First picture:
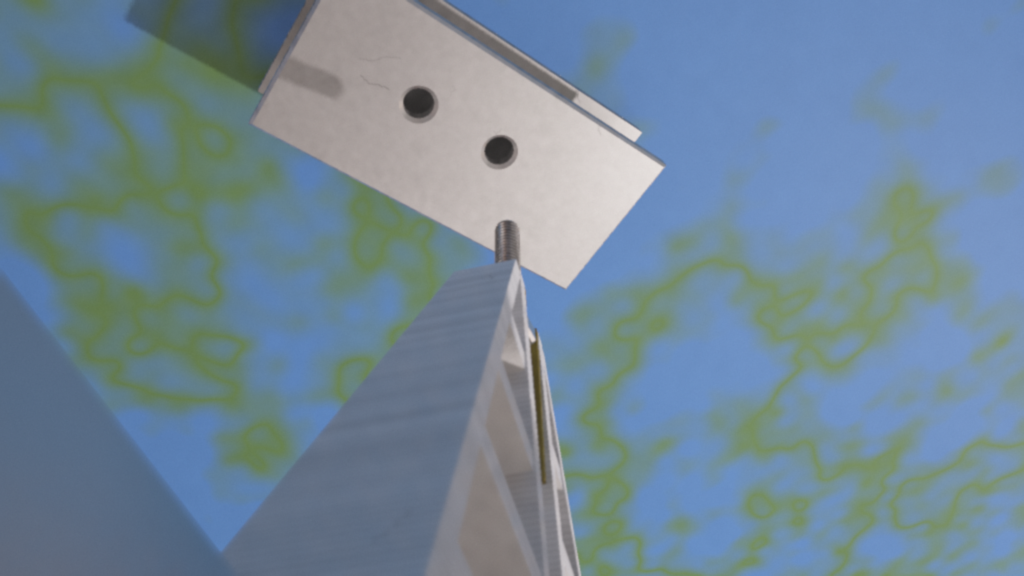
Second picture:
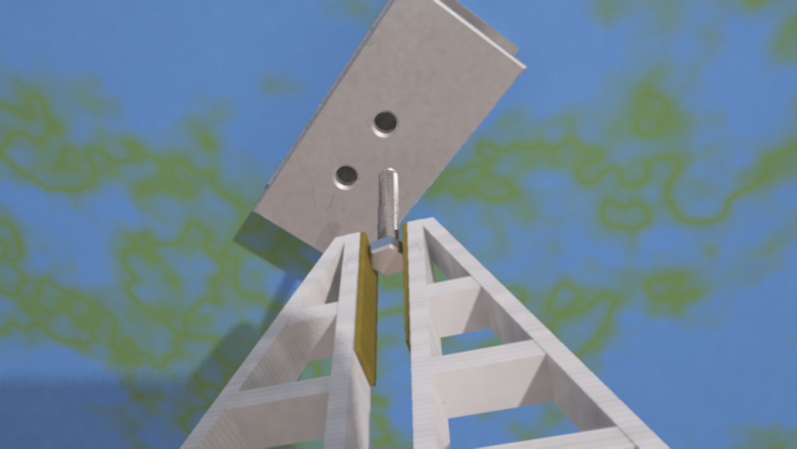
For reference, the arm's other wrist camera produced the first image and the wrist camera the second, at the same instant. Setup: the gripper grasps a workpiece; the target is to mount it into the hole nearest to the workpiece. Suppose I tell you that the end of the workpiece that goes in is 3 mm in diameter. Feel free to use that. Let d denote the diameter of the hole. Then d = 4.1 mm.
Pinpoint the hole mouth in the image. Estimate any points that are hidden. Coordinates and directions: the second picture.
(385, 123)
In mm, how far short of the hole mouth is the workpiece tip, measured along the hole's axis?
18 mm
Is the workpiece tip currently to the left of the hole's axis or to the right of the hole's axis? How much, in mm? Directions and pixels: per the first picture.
left, 2 mm
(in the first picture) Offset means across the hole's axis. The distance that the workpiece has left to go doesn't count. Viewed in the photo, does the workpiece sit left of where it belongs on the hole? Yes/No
Yes
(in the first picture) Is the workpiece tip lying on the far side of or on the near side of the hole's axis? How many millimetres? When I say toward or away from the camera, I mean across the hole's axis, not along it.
far side, 1 mm
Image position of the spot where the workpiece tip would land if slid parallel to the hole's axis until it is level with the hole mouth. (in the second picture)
(395, 133)
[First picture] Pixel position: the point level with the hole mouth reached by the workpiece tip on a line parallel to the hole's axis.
(487, 166)
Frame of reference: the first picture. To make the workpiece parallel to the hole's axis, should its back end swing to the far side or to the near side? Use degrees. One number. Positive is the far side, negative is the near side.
-1.6
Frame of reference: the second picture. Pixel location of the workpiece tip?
(388, 175)
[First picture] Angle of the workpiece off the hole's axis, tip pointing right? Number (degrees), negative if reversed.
9.2
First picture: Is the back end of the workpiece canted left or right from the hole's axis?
left
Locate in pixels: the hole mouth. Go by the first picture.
(499, 152)
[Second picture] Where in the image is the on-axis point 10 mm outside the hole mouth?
(380, 145)
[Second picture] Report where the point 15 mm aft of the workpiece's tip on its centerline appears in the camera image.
(388, 237)
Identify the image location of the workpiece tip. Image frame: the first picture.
(507, 229)
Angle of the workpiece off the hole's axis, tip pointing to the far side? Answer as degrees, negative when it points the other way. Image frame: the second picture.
-7.5
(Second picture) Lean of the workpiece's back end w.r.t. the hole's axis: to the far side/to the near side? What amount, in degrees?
far side, 7.5°
